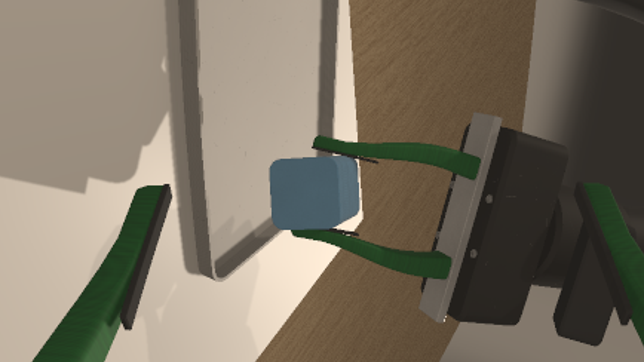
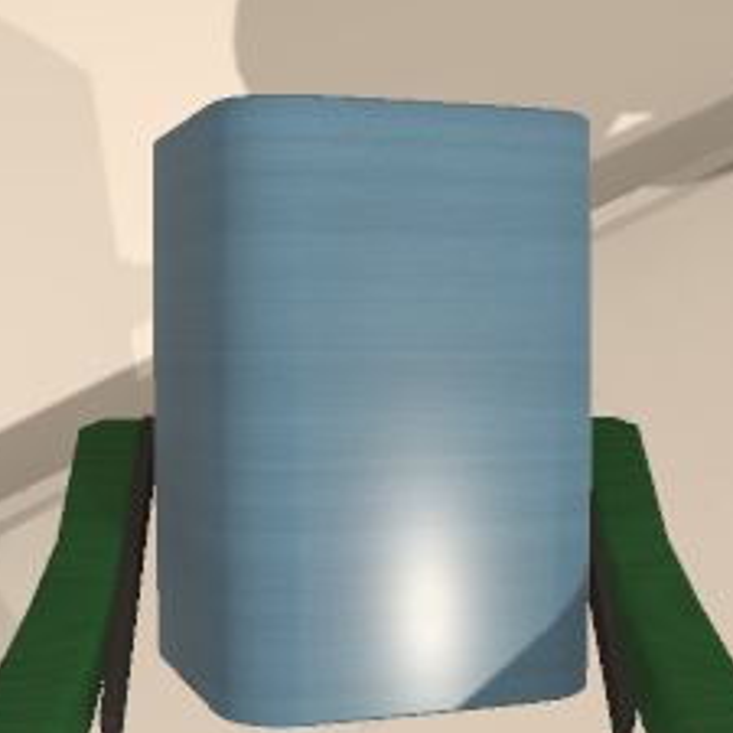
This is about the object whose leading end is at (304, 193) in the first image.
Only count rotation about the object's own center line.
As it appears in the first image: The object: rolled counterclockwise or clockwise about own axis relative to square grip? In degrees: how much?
counterclockwise, 18 degrees
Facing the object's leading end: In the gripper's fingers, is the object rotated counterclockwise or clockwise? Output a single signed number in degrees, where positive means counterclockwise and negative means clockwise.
+18
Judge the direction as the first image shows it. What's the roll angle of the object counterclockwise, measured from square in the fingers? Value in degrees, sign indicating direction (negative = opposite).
+18
